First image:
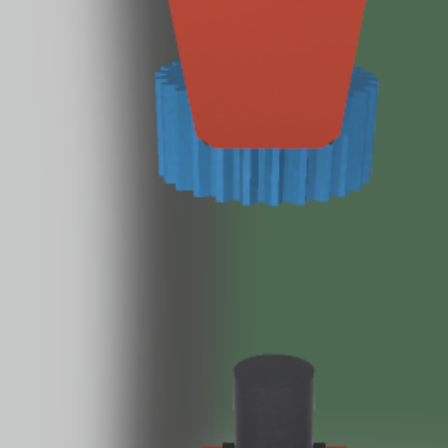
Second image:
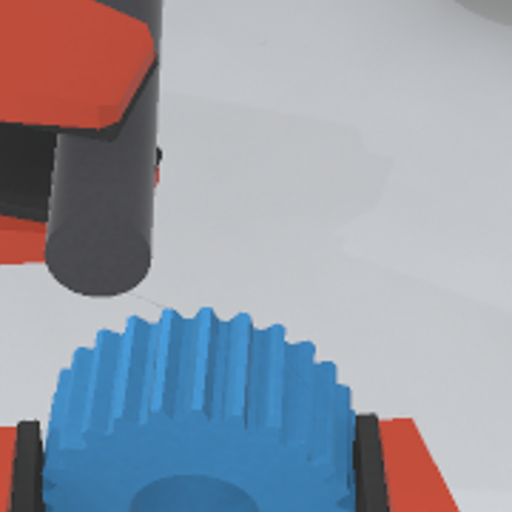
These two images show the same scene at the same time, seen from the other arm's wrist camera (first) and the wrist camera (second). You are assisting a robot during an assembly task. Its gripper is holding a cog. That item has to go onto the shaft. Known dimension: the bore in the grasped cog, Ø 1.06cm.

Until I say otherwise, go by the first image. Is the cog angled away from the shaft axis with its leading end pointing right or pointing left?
Left

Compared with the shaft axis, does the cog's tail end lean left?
No

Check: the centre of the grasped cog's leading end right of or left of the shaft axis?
Left

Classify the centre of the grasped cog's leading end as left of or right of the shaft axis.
Left

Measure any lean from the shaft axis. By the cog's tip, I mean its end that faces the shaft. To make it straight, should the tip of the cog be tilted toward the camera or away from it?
The tip should be tilted 3.4° toward the camera.

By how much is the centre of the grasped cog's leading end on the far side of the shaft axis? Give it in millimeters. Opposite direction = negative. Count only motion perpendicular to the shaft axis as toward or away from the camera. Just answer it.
10.1

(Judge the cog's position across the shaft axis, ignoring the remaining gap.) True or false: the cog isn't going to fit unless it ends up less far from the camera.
True
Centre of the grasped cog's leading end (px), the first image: (264, 170)
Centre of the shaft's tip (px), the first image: (273, 371)
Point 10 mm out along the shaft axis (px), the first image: (273, 293)
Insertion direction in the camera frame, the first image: [0.00, 0.86, 0.51]
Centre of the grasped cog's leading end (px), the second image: (203, 416)
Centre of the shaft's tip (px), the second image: (98, 257)
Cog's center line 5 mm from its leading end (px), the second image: (199, 461)
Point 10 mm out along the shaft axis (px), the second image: (92, 330)
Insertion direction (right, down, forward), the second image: [0.01, -0.75, 0.66]
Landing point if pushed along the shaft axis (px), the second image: (205, 247)
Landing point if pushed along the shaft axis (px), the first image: (265, 338)

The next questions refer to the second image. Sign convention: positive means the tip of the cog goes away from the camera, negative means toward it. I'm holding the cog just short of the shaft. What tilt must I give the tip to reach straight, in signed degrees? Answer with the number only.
1.8

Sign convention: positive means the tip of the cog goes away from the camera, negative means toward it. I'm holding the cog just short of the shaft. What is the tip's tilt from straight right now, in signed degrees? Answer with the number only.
-1.8
